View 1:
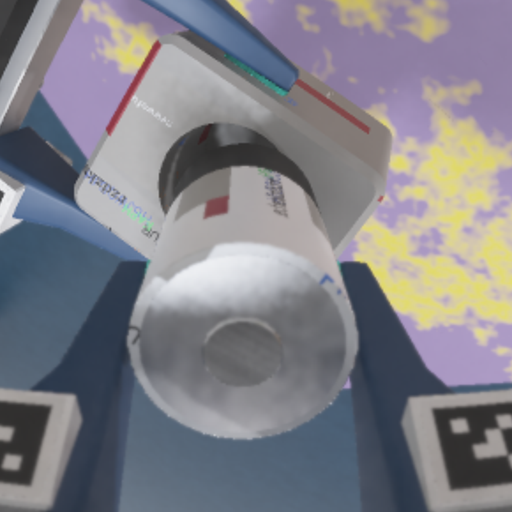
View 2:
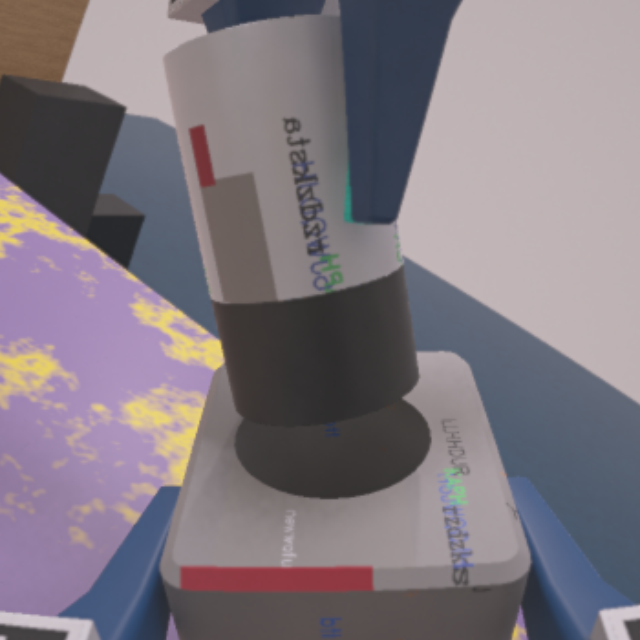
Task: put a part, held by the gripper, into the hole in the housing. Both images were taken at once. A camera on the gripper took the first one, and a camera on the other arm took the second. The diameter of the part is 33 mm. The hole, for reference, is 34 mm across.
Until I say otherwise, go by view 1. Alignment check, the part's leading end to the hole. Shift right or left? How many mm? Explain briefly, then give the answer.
Tip at (243, 213), hole at (225, 193)
Gap along the axis ≈ 5.3 mm
Pushed straight in, it lands at (249, 206)
Its miss has a component of 24.3 px right
Scale that way ≈ 4.12 px/mm
Offset = 24.3 / 4.12 = 5.9 mm
Answer: 5.9 mm left
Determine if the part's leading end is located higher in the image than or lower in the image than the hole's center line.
lower
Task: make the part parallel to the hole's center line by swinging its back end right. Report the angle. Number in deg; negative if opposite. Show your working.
Tip at (243, 213)
50 mm back along its center line: (243, 315)
If it were straight, that would be at (166, 310)
The difference has a component of 74.8 px right
At about 6.08 px/mm, that's 74.8 / 6.08 = 12.3 mm
Its back end leans asin(12.3 / 50) = 14° that way, so its tip points left
Answer: -14
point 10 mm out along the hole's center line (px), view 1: (212, 206)
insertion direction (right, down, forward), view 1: [0.29, -0.22, 0.93]
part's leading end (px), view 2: (326, 389)
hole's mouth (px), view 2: (332, 434)
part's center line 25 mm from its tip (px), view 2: (301, 250)
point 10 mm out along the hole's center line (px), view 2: (330, 385)
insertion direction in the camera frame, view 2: [0.06, 0.88, 0.47]
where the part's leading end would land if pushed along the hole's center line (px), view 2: (327, 414)
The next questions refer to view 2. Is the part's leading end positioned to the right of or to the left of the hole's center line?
left
